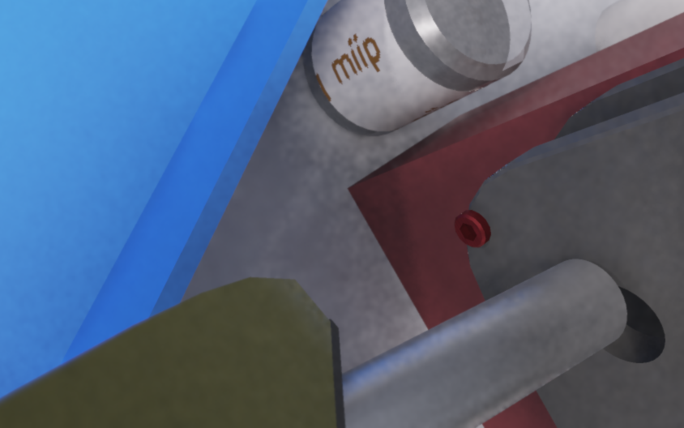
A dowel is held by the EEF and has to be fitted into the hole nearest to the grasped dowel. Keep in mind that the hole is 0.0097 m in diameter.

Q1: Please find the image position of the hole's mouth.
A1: (619, 323)
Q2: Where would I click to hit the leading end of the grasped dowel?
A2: (586, 301)
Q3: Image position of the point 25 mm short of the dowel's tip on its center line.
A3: (409, 401)
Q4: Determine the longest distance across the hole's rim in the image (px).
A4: 100 px
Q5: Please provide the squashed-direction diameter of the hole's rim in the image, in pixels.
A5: 63 px
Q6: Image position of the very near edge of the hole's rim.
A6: (643, 300)
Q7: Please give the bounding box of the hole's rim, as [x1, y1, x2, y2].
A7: [578, 283, 664, 362]
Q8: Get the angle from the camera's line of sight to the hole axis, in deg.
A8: 47.5°
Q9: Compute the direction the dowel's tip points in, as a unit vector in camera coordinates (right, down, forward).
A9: [0.80, -0.26, 0.54]
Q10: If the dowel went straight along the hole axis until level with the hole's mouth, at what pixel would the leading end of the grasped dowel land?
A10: (598, 289)
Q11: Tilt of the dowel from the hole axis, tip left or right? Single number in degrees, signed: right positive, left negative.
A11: +9.8
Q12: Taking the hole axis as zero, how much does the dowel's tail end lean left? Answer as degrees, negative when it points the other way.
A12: +9.8
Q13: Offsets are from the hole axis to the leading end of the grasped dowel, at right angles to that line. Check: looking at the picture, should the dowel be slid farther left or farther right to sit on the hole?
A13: Farther right
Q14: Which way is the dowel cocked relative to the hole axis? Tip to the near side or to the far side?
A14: far side
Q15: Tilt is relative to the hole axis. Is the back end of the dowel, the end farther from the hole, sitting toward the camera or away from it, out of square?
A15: Toward the camera
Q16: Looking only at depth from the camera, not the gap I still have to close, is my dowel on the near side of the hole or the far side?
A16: It's on the near side.
